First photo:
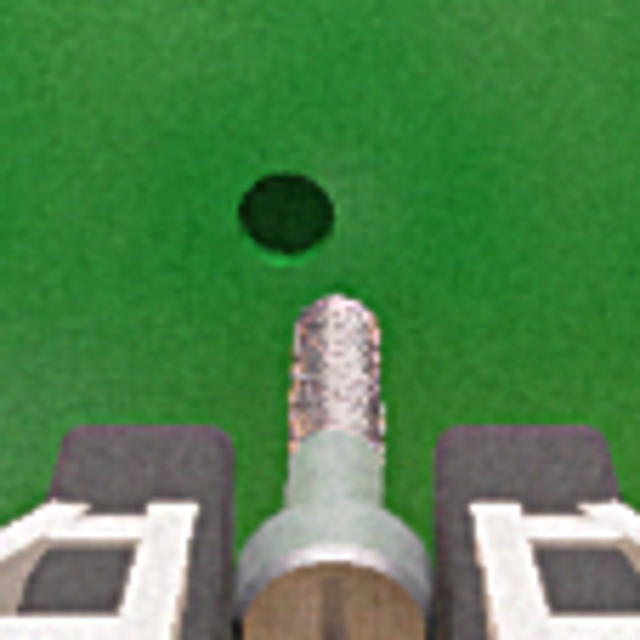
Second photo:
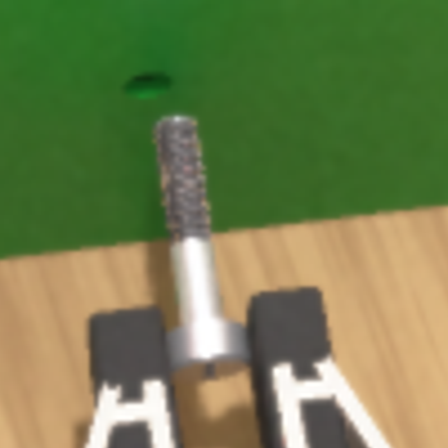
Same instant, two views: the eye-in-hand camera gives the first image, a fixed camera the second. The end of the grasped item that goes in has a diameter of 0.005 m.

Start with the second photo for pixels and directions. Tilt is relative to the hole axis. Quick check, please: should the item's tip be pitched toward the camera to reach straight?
No

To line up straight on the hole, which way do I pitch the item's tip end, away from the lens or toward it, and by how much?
Away from the lens, 7.5°

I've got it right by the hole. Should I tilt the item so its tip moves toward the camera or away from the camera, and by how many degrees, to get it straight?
Tip away from the camera, 7.5°

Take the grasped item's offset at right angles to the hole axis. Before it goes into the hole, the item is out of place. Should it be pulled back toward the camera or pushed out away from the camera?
Pulled back

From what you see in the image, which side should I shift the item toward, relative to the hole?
The left
